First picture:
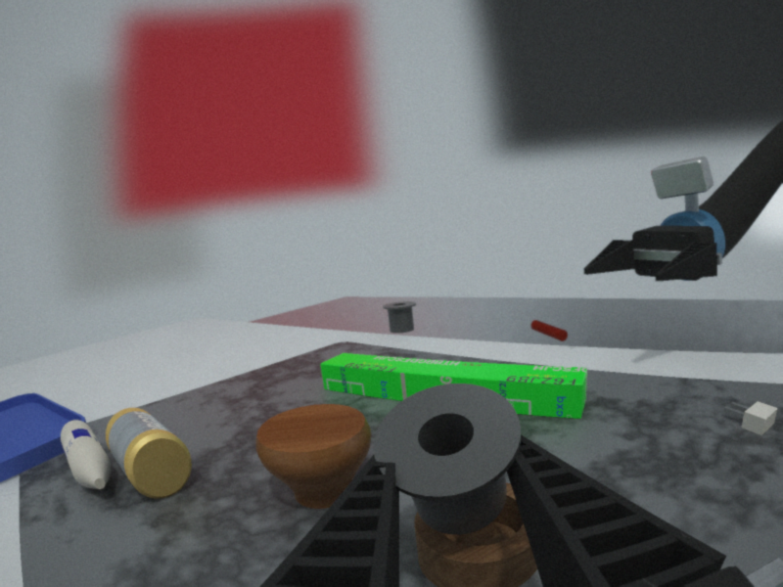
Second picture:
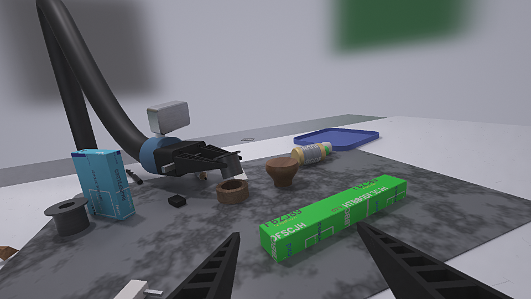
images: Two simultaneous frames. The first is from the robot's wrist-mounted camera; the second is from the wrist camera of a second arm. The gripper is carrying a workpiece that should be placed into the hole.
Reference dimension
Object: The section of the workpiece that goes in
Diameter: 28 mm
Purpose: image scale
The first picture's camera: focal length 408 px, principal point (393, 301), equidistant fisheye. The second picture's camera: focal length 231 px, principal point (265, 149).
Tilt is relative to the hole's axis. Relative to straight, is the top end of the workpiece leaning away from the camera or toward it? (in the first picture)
It leans 21 degrees toward the camera.
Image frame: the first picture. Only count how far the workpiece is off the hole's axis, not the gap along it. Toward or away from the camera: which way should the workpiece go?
Away from the camera
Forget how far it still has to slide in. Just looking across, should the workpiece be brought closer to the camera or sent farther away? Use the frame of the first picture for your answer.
farther away
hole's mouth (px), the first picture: (480, 516)
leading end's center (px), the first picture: (460, 494)
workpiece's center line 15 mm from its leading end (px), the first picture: (453, 467)
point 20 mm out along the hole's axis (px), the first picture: (479, 465)
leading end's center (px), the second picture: (233, 176)
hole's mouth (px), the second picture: (231, 185)
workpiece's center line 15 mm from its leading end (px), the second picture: (230, 165)
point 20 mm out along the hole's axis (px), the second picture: (230, 170)
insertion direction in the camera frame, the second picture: [0.08, 0.96, 0.26]
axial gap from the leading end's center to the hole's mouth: 10.2 mm
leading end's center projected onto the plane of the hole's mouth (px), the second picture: (234, 183)
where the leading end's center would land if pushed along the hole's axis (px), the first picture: (461, 519)
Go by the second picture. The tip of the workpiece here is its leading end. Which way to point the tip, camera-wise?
Away from the camera.
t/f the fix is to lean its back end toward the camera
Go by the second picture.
true
